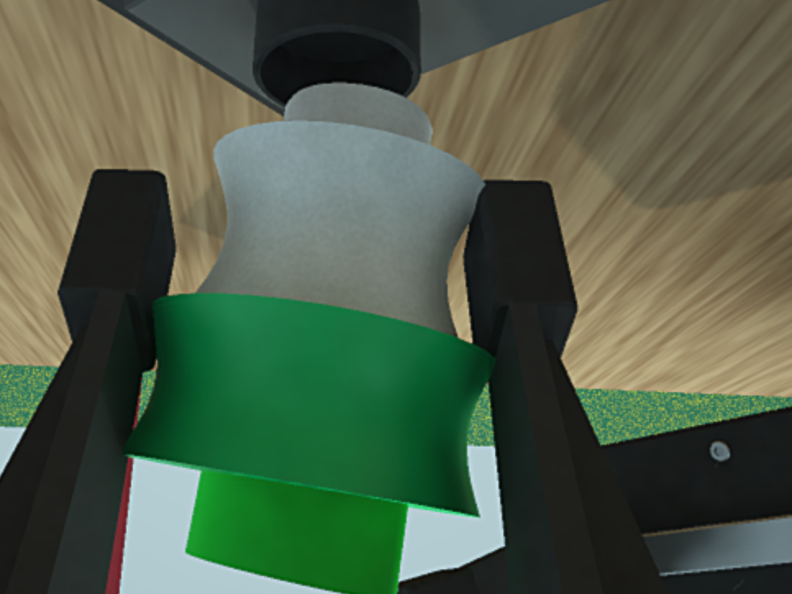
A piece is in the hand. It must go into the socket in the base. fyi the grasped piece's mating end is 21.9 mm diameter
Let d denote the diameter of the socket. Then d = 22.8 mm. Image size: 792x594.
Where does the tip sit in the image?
(359, 115)
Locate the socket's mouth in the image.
(336, 77)
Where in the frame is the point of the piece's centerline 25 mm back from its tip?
(332, 277)
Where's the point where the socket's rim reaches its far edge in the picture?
(336, 115)
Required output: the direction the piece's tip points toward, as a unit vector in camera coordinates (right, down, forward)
[0.17, -0.95, 0.28]
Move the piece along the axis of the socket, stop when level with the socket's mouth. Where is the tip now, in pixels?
(359, 82)
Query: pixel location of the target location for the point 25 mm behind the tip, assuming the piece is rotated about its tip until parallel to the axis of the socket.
(357, 274)
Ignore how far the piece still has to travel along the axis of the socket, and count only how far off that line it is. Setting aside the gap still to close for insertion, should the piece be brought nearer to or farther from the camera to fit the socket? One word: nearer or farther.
nearer
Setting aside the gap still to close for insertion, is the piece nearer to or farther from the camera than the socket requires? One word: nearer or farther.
farther
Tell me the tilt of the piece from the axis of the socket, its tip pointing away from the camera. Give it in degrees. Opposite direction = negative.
-6
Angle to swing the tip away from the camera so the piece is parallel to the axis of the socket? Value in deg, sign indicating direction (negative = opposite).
6
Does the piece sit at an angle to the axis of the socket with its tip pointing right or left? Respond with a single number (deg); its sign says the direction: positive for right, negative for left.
8
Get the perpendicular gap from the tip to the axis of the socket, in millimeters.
4
